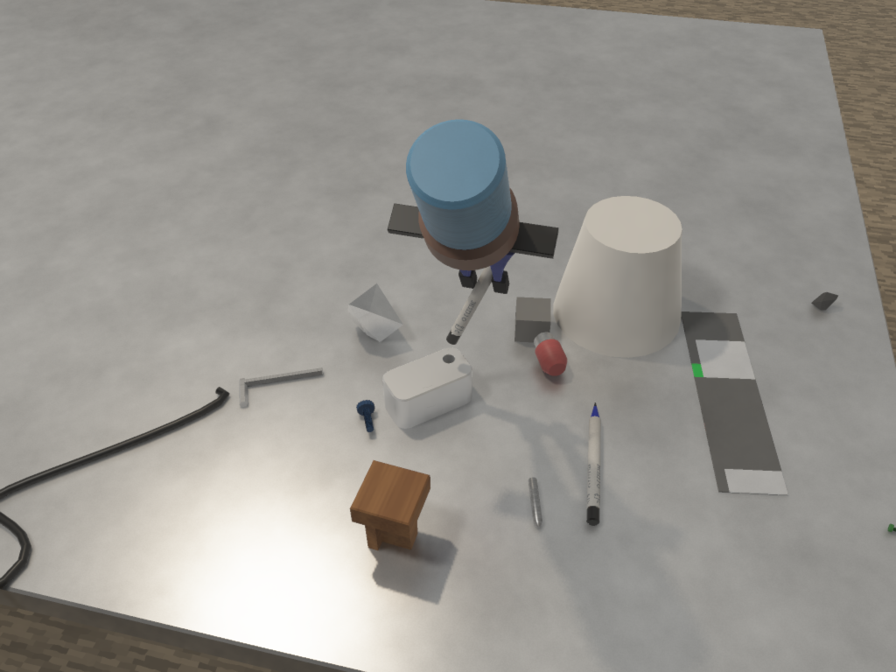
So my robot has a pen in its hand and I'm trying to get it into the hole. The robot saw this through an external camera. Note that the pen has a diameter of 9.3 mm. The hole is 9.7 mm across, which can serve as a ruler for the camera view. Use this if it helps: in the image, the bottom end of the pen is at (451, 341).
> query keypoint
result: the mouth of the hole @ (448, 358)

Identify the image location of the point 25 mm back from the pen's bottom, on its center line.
(463, 319)

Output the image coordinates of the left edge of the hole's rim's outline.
(442, 358)

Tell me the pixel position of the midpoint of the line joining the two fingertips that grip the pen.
(485, 284)

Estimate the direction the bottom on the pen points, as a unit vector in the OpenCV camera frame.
[-0.36, 0.66, 0.66]

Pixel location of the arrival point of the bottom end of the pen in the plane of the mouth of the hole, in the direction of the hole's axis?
(451, 361)

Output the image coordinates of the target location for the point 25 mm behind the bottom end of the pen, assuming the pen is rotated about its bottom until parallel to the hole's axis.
(451, 317)

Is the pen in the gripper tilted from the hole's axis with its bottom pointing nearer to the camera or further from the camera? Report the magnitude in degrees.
1 degree further

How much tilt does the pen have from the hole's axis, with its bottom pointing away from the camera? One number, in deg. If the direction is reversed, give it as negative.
1

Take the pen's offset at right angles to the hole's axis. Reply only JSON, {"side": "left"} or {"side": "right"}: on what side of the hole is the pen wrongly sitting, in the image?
{"side": "right"}

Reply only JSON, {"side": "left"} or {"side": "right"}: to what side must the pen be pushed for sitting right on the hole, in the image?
{"side": "left"}

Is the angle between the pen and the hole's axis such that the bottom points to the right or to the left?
Left

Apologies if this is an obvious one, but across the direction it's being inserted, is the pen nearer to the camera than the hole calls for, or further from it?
nearer

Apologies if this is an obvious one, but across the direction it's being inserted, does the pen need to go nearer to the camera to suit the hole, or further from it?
further

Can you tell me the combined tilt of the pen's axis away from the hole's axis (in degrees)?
22
